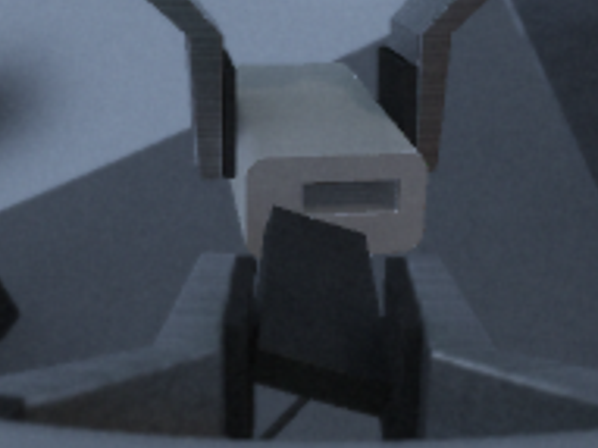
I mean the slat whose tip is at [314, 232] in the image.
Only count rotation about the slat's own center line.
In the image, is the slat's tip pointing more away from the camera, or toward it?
away

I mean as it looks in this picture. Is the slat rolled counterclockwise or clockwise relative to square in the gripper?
clockwise

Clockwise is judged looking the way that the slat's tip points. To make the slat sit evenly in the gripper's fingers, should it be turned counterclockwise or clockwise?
counterclockwise

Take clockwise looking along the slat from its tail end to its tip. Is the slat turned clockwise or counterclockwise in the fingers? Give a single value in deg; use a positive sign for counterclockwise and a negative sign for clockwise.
-18

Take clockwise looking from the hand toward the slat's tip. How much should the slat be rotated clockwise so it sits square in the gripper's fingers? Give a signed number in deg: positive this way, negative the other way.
-18
